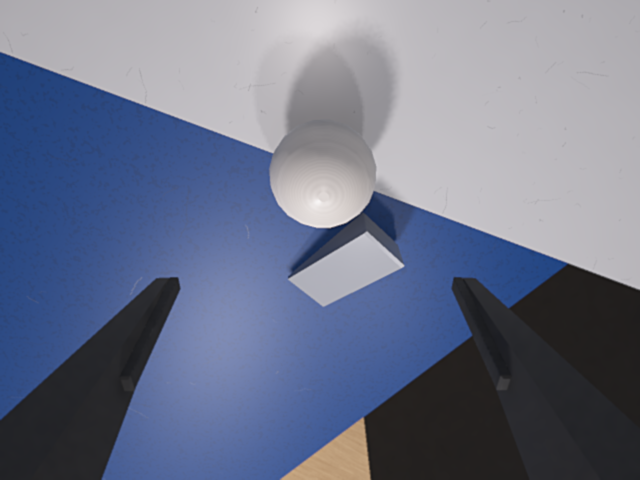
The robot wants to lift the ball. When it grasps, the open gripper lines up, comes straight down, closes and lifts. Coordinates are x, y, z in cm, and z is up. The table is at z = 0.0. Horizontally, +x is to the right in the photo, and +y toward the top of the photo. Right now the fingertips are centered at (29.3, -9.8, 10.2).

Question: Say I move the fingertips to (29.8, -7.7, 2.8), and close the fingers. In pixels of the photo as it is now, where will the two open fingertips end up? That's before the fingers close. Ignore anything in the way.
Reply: (232, 135) and (422, 135)

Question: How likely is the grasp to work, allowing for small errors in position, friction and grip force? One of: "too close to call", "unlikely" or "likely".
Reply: unlikely

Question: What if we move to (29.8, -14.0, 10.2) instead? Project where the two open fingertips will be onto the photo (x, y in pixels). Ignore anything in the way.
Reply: (215, 383) and (446, 382)

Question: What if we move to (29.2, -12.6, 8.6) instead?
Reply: (204, 320) and (424, 319)
